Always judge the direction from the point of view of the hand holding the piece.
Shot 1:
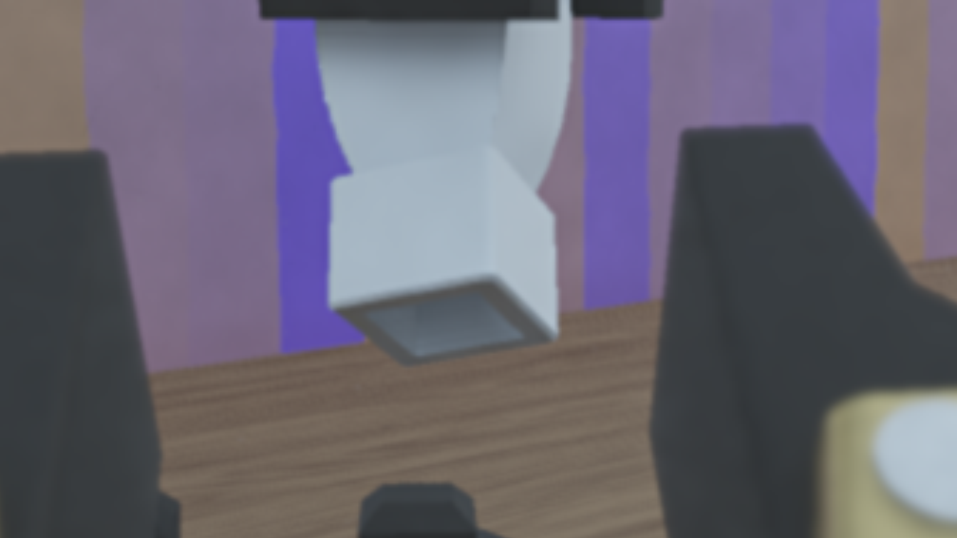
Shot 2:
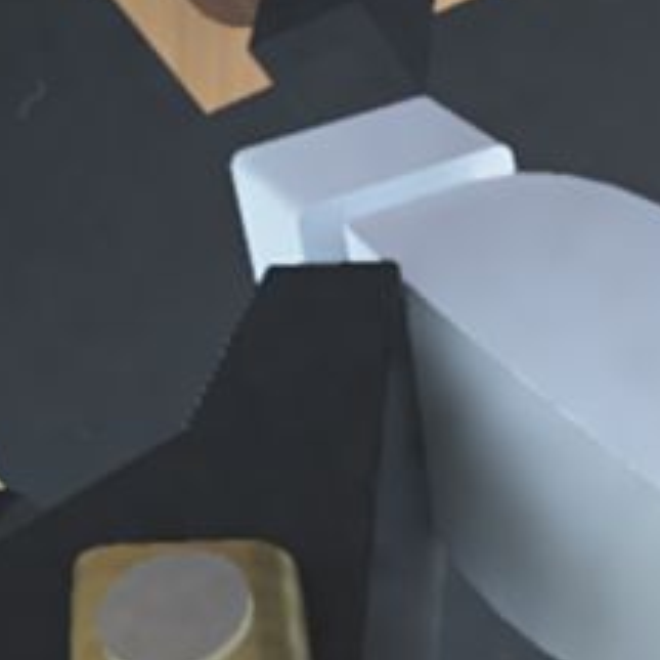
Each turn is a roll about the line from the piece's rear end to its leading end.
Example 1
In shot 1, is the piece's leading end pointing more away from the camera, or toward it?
toward

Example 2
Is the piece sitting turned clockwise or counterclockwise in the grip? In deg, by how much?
4° counterclockwise
